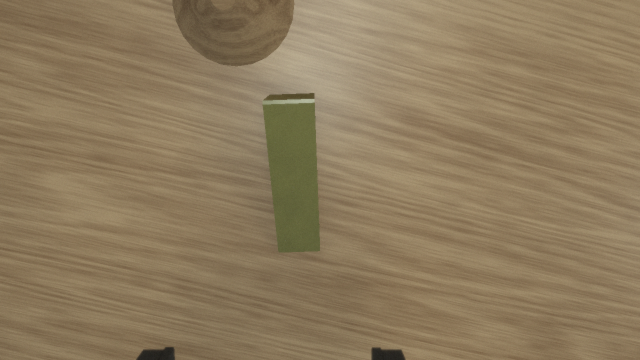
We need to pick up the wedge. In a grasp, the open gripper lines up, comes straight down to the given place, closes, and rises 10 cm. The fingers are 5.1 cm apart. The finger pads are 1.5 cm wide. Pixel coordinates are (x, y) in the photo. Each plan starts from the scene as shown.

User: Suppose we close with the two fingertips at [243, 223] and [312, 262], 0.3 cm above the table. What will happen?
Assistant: It slips out of the fingers as they lift.

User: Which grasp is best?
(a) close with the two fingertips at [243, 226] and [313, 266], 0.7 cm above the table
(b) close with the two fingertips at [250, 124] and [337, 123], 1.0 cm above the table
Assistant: (b)

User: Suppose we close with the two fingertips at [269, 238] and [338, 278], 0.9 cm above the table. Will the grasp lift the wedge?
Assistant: No.

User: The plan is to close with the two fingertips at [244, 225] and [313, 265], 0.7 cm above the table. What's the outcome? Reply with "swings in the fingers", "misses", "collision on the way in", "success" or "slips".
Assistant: slips

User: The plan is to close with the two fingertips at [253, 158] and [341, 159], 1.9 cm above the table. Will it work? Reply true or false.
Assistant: true

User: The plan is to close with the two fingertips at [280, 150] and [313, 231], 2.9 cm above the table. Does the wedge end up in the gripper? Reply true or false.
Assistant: false

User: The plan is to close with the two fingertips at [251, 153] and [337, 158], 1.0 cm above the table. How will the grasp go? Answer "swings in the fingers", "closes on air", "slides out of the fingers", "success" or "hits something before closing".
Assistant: success

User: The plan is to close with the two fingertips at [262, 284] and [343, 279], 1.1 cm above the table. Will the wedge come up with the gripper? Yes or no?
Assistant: No

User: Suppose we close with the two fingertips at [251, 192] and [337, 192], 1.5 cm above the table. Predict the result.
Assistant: It's held firmly, and lifts cleanly.

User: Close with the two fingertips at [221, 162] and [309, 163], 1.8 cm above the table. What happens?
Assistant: A finger hits the wedge on the way in.
